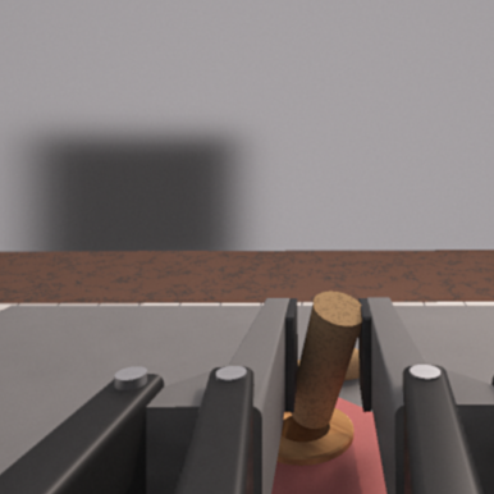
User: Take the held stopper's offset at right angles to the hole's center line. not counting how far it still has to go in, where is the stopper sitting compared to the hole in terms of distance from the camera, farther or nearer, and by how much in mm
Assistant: farther, 1.9 mm
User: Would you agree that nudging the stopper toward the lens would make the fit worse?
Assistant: No
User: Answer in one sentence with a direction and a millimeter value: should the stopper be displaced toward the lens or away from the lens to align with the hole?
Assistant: It should be displaced 1.9 mm toward the lens.
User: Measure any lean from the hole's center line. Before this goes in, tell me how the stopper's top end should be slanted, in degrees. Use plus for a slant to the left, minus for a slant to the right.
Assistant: +13°
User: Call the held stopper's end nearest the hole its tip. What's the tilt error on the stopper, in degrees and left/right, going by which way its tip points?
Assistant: 13° left
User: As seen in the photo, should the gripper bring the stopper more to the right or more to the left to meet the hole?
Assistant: It should bring it more to the left.
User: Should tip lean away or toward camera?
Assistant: toward
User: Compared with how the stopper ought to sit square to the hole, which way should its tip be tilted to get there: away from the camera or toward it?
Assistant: Toward it
